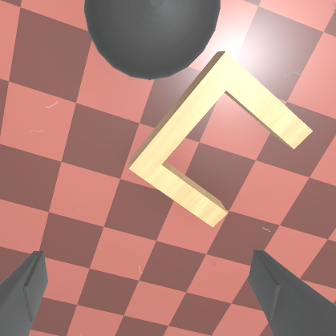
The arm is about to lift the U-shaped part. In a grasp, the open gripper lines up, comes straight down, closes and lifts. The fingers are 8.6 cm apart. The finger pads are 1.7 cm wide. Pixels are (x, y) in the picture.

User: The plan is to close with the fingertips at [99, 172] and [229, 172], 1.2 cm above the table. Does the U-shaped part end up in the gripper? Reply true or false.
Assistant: true
